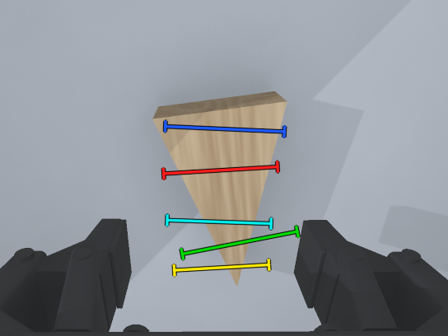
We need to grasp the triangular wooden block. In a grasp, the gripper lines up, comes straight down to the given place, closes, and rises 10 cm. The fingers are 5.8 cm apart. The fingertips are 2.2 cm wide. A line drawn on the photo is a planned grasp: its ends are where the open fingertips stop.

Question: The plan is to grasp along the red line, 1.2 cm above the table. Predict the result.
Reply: It's held firmly, and lifts cleanly.
